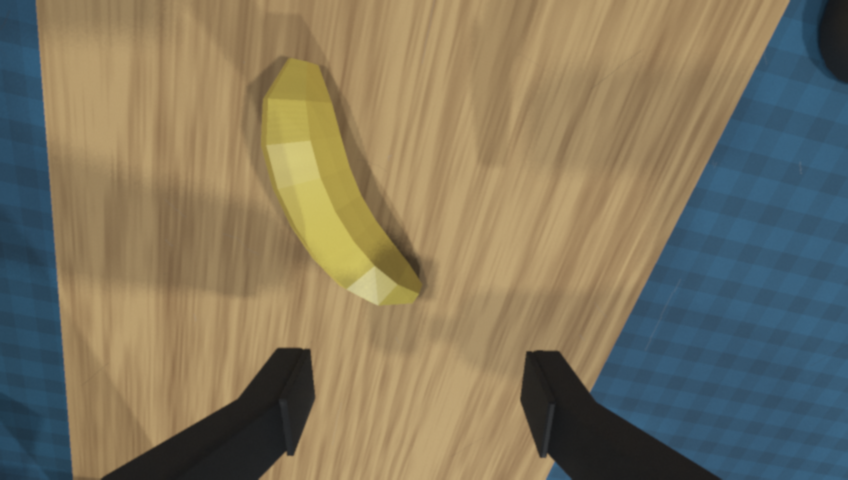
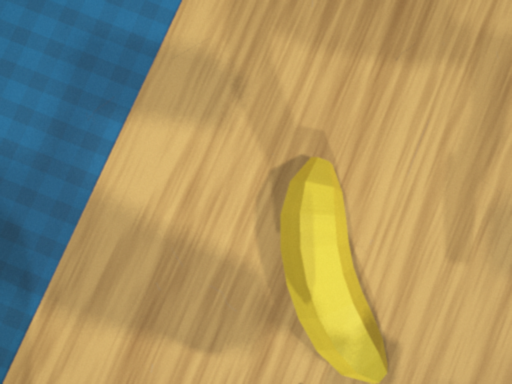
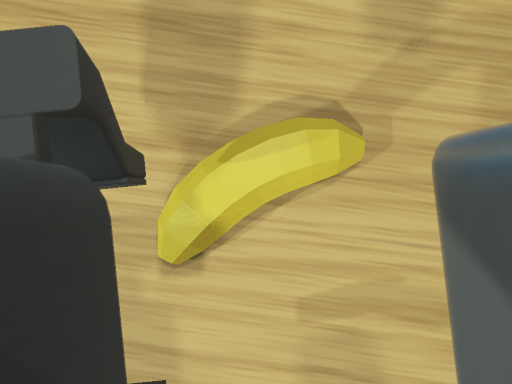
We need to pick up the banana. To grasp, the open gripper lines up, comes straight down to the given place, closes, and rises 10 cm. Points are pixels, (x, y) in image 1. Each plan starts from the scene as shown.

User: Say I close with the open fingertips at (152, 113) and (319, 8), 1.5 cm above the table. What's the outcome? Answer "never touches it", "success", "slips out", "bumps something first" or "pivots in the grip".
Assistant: never touches it

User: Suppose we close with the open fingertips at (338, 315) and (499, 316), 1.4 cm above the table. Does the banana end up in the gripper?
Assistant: No.

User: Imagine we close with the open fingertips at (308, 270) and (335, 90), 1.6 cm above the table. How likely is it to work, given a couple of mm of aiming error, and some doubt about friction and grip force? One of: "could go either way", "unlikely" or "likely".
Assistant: unlikely

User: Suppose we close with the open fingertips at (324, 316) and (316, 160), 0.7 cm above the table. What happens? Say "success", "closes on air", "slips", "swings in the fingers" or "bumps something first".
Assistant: bumps something first

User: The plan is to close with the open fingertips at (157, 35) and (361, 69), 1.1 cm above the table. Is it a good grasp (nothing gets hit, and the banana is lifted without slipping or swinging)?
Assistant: No.

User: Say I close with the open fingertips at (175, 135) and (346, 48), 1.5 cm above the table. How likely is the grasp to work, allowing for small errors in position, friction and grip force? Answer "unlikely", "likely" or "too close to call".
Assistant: too close to call
